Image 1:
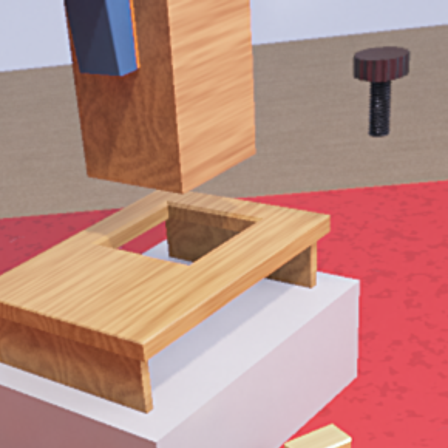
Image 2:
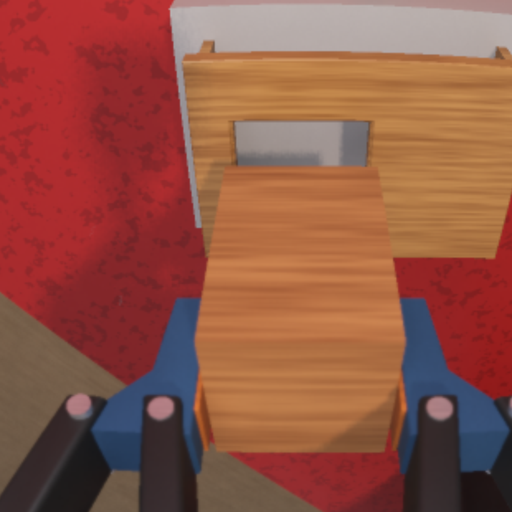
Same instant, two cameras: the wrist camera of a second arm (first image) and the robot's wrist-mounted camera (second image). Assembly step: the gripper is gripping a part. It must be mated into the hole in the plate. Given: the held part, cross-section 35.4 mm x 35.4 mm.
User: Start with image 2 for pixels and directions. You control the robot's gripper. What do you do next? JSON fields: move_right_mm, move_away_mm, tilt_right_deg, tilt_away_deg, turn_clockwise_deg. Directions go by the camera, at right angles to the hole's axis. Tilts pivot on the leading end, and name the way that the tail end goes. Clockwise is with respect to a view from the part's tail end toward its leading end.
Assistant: {"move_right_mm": 0.0, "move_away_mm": 0.1, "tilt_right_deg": 0, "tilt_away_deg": 0, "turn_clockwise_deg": 0}
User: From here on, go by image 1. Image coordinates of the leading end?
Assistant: (171, 165)
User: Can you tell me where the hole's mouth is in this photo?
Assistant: (177, 230)
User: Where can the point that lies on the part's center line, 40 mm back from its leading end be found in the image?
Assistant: (159, 19)
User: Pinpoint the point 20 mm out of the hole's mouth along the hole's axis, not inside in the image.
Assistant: (171, 166)
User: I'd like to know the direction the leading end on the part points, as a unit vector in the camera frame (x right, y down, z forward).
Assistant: [0.11, 0.81, 0.57]
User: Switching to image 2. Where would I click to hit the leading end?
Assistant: (301, 225)
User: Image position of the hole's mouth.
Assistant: (301, 179)
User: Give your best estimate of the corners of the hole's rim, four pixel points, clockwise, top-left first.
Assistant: (232, 123), (370, 123), (362, 230), (240, 230)
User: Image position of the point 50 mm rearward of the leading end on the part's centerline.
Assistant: (300, 388)
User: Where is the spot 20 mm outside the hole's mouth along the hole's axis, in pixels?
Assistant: (301, 225)
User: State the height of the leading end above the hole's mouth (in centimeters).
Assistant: 2.04 cm
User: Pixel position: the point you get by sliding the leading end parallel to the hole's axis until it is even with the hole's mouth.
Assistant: (301, 179)
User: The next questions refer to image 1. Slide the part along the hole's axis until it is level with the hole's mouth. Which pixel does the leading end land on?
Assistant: (177, 230)
